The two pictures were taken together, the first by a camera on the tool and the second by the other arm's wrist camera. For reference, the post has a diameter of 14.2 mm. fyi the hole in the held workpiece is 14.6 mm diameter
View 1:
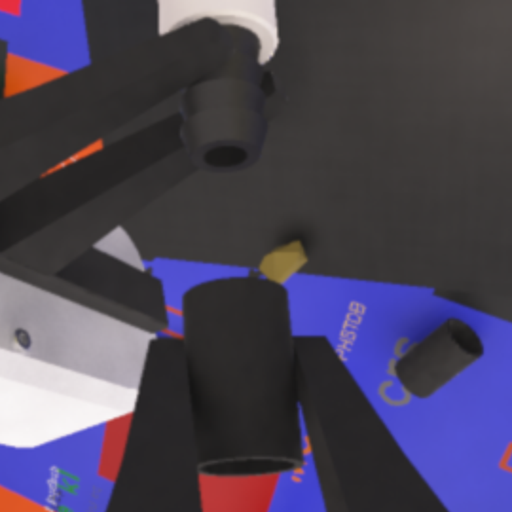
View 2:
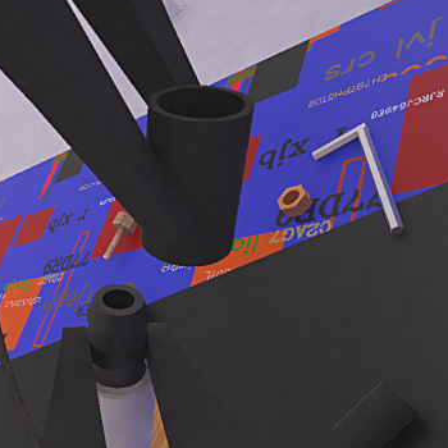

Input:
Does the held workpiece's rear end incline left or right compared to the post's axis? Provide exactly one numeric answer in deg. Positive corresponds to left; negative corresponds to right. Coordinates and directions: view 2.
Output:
0

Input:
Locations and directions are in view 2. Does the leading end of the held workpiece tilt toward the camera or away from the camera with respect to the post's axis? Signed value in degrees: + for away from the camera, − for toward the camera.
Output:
-1

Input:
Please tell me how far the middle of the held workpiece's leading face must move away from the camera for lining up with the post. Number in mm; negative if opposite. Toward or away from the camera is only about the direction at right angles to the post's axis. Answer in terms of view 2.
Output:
3.9

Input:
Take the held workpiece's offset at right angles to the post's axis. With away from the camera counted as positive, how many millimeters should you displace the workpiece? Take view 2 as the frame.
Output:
3.9 mm

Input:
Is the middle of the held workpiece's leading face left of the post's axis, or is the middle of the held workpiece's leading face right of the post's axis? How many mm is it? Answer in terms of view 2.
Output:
right, 12.8 mm

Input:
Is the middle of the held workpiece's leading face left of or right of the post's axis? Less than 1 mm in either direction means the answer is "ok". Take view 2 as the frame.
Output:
right

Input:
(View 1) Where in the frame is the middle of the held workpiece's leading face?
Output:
(234, 295)

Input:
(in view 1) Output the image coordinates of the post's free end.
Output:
(225, 156)

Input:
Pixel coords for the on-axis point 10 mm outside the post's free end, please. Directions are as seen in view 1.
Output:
(228, 213)

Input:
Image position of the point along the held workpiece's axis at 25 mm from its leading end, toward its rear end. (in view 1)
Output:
(245, 447)

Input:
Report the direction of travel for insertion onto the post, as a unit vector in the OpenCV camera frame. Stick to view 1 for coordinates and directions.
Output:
[-0.02, -0.92, 0.39]

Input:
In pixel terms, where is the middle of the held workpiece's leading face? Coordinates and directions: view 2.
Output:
(185, 241)

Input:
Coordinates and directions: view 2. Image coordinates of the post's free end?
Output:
(118, 299)

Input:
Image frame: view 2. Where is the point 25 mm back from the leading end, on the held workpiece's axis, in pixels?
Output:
(198, 119)

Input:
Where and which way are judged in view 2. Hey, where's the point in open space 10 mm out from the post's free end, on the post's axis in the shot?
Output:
(119, 262)

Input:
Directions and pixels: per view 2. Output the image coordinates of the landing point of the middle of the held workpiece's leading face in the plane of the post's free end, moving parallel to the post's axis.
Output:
(177, 315)

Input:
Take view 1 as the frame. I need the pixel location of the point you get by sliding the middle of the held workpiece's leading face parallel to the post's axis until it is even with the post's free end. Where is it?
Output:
(228, 193)
